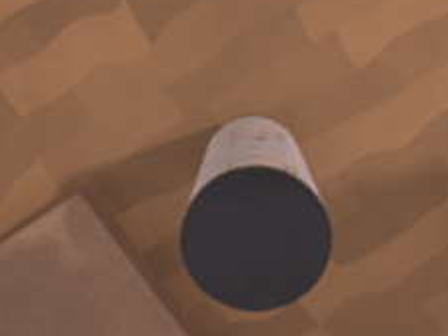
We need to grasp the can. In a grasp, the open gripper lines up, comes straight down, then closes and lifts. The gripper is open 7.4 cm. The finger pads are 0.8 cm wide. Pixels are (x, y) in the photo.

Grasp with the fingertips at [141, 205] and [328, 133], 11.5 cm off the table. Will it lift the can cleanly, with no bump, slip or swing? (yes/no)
no
